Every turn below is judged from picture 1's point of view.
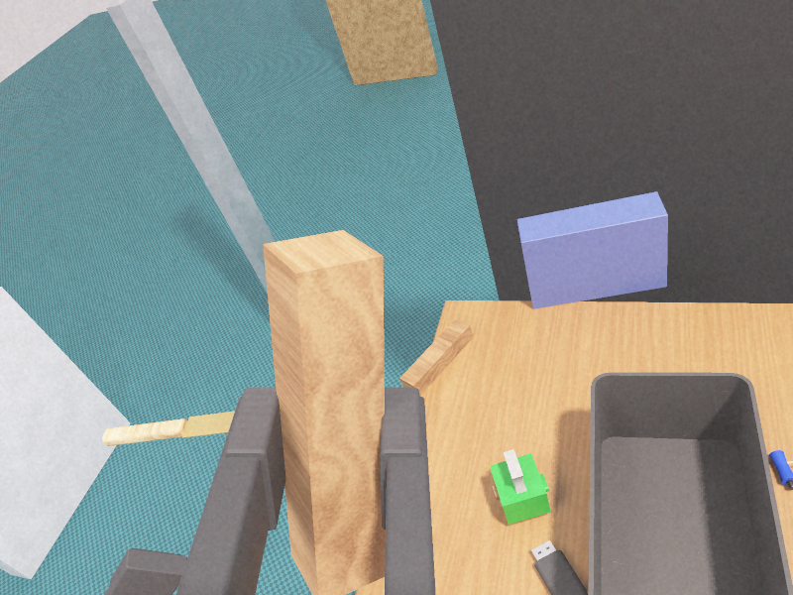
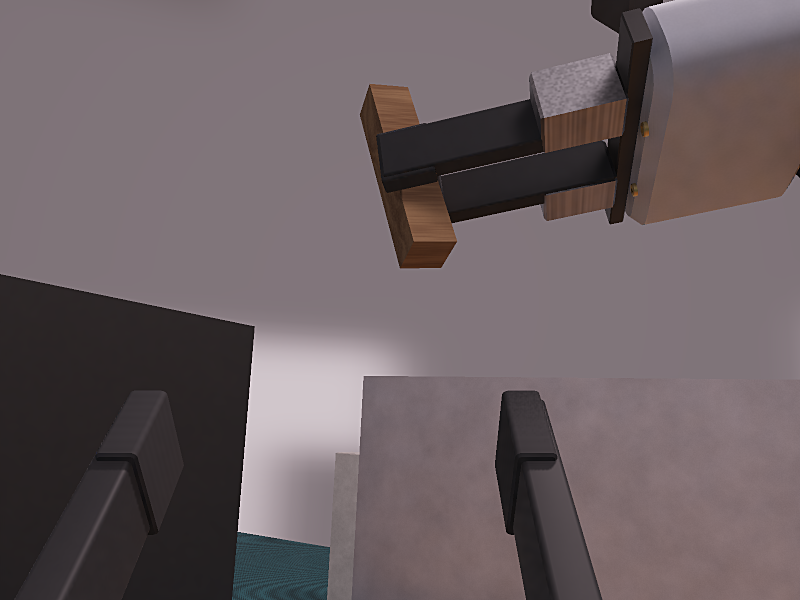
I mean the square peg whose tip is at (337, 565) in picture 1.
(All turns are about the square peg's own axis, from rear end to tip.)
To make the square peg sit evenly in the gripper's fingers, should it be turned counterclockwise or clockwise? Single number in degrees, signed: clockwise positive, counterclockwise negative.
30
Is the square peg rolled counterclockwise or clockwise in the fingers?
counterclockwise
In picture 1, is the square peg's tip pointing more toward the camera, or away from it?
away
